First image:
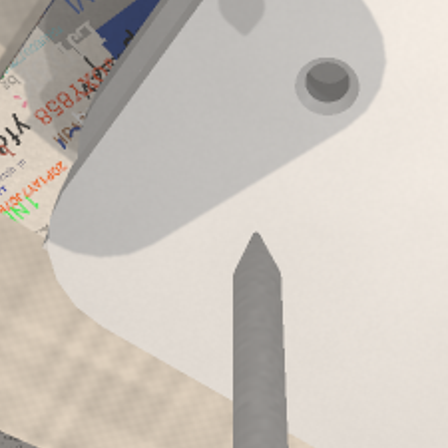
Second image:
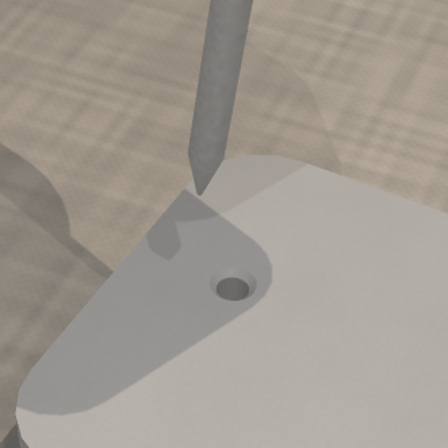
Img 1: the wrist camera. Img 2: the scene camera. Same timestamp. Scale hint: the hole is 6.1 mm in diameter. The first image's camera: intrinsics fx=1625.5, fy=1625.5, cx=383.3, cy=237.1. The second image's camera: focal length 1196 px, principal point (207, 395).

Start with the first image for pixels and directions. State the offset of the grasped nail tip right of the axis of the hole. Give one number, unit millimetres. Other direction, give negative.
-7.2
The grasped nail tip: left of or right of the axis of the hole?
left
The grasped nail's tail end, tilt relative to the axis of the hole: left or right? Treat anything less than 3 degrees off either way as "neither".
right
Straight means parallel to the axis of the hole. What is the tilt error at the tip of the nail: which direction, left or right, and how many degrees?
Left, 5°
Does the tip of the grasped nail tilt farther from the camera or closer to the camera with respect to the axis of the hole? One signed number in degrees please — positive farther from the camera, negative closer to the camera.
-5
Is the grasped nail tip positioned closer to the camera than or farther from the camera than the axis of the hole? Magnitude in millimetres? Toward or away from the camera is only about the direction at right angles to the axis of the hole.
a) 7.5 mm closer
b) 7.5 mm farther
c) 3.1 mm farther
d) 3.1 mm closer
b
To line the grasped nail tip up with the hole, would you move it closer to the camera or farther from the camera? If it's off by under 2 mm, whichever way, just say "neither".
closer
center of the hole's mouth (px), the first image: (327, 86)
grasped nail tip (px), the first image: (256, 234)
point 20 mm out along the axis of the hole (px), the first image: (322, 157)
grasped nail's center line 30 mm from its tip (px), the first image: (259, 399)
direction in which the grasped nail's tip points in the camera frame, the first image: [-0.08, -0.59, 0.80]
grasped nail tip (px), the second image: (199, 193)
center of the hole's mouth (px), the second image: (233, 283)
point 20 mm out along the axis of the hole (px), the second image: (239, 199)
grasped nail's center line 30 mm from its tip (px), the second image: (224, 41)
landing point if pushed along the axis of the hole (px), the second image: (194, 313)
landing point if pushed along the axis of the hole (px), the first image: (269, 130)
